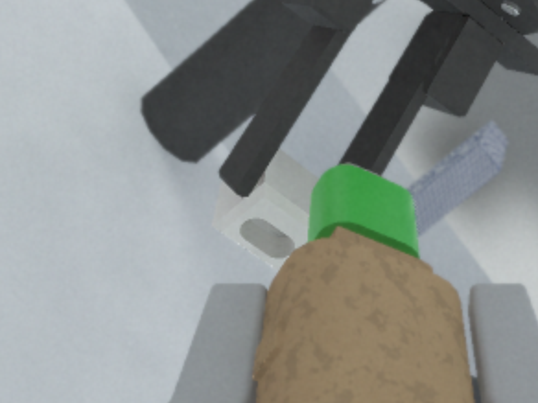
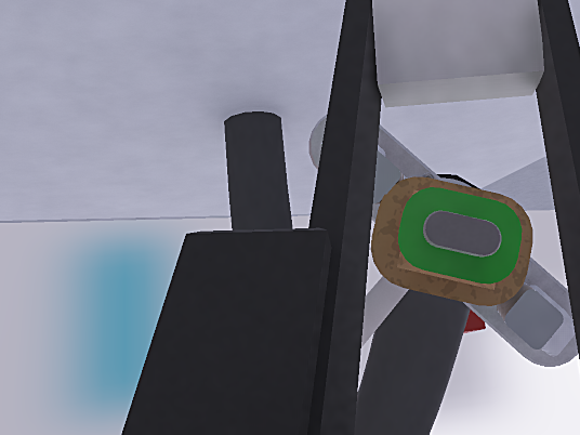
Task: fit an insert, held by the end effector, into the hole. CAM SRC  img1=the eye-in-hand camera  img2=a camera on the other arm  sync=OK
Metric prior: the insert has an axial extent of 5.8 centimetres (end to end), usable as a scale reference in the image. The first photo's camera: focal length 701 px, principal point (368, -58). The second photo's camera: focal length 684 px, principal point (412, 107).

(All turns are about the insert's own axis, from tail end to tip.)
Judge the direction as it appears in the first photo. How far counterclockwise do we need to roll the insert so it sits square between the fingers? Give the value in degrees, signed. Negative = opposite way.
29
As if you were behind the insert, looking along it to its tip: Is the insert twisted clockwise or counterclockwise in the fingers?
Clockwise
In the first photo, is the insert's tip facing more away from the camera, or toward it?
Away
